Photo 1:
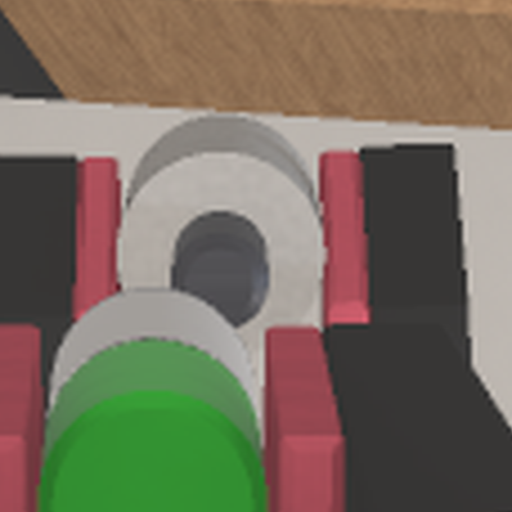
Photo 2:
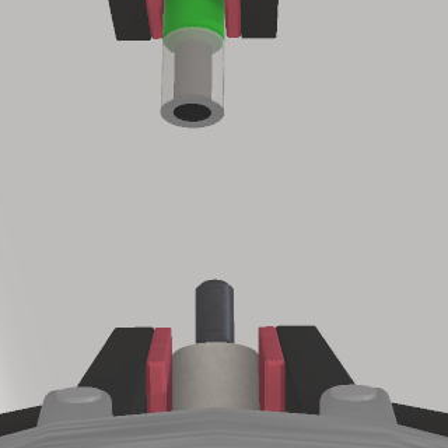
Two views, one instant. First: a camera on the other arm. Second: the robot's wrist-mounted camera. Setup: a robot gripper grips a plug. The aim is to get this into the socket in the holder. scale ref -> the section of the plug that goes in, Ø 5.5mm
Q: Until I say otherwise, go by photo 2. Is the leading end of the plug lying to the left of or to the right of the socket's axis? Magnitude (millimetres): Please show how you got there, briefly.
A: Tip at (214, 284), socket at (192, 112)
Gap along the axis ≈ 28.1 mm
Pushed straight in, it lands at (216, 111)
Its miss has a component of 24.2 px to the right
Scale that way ≈ 6.57 px/mm
Offset = 24.2 / 6.57 = 3.7 mm
=> right, 3.7 mm
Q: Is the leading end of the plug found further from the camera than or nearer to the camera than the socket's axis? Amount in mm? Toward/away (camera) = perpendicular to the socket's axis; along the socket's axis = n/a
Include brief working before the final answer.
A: Photo 2: tip at (214, 284), socket at (192, 112)
Photo 1: tip at (219, 284), socket at (152, 386)
Let g be the gap along the axis, d the offset away from photo 2's camera, and s the offset to the right in photo 2
s ≈ 3.7 mm
In photo 2 it looks 24.5 mm out along the axis: 0.88 g + 0.48 d - 0.01 s = 24.5
In photo 1 it looks 5.7 mm out along the axis: 0.21 g + 0.98 d + 0.05 s = 5.7
Solving: g = 28.1 mm, d = -0.4 mm
=> nearer, 0.4 mm
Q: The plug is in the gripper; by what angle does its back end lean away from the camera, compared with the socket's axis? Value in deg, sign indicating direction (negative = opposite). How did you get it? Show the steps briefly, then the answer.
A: If it were straight, the plug would be seen about 69° from end-on
It's seen about 67° from end-on
Its back end leans 69 - 67 = 2° nearer to the camera, so its tip points further from the camera
=> -2
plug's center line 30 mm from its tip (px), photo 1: (222, 212)
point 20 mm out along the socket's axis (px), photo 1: (152, 308)
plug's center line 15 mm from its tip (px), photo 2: (215, 383)
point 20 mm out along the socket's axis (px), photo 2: (189, 233)
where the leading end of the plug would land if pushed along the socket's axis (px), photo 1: (229, 390)
